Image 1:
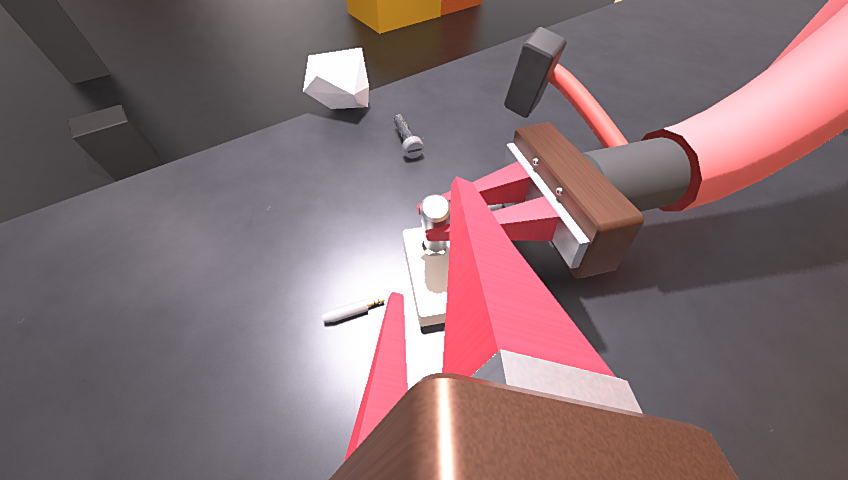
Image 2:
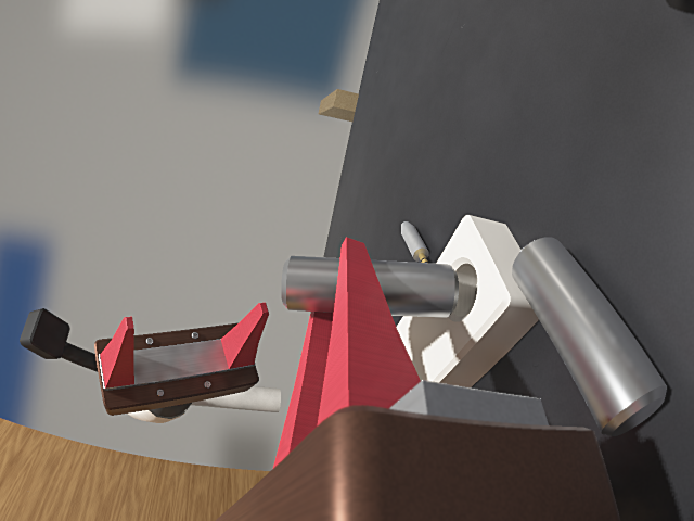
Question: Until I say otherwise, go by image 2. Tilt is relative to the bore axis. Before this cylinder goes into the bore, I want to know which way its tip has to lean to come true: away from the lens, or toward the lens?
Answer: Away from the lens
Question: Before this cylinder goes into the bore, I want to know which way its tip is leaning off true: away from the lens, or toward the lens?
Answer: Toward the lens
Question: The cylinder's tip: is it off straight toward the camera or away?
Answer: Toward, by 15°.
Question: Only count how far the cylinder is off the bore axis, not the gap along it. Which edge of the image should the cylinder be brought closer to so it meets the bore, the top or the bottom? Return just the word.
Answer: top
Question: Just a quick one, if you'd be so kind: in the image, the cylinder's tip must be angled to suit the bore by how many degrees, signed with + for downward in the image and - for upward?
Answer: +5°
